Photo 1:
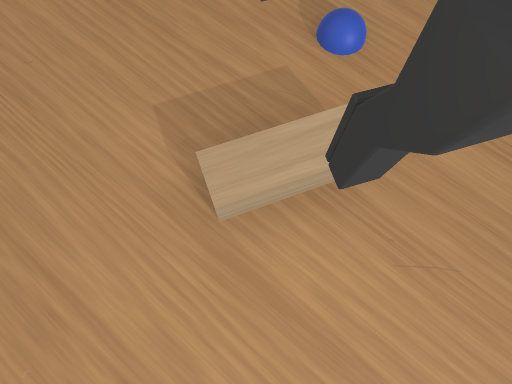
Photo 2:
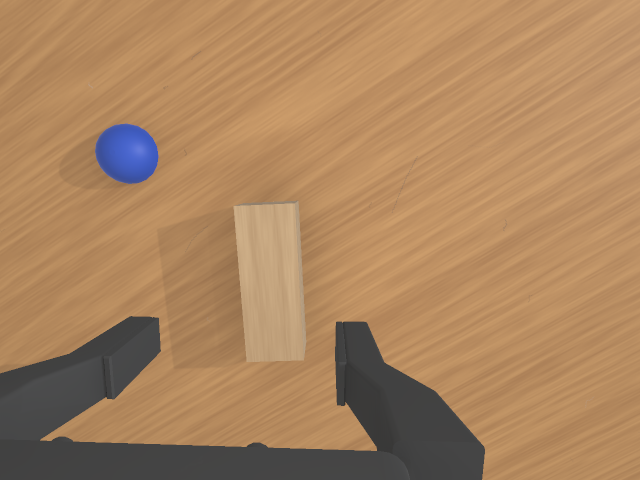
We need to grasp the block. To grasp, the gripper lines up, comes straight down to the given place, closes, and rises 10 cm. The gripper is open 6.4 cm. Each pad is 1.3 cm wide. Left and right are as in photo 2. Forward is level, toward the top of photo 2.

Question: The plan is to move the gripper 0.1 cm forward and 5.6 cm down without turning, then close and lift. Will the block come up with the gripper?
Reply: No.
